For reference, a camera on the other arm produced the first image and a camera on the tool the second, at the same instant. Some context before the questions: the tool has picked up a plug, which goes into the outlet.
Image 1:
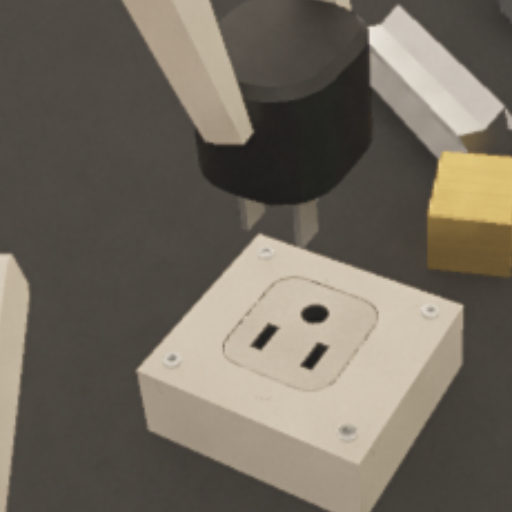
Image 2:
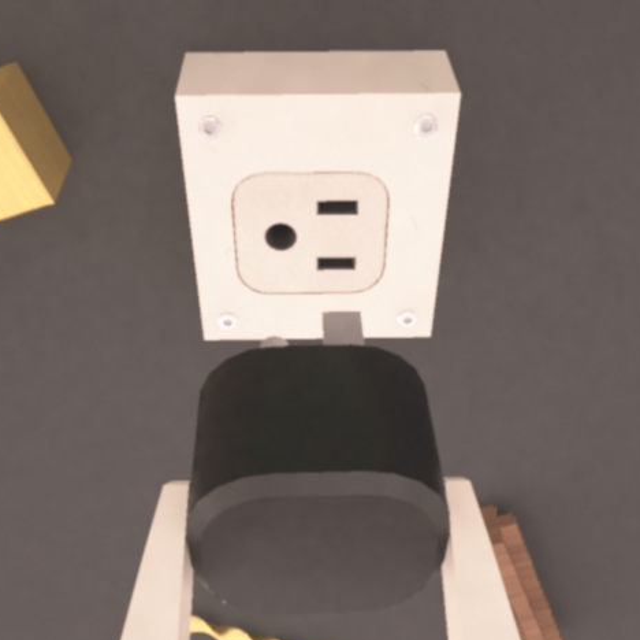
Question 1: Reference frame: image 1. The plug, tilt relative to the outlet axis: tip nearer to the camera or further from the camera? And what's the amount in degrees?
further, 1°
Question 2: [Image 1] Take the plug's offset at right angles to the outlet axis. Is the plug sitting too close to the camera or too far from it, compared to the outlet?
Too far
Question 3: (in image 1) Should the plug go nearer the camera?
Yes
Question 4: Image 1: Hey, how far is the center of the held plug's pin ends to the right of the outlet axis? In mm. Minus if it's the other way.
0.2
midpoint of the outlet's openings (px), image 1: (301, 331)
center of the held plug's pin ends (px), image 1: (293, 215)
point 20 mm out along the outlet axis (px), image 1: (296, 263)
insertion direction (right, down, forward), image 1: [0.04, 0.81, 0.59]
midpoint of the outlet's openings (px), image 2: (310, 236)
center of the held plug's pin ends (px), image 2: (309, 344)
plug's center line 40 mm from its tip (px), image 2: (318, 538)
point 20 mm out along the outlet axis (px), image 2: (312, 297)
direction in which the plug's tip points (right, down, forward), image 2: [-0.03, -0.69, 0.72]
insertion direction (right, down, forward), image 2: [-0.02, -0.69, 0.73]
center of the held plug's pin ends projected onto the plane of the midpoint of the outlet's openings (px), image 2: (306, 238)
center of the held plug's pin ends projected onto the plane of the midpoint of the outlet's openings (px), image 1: (302, 328)
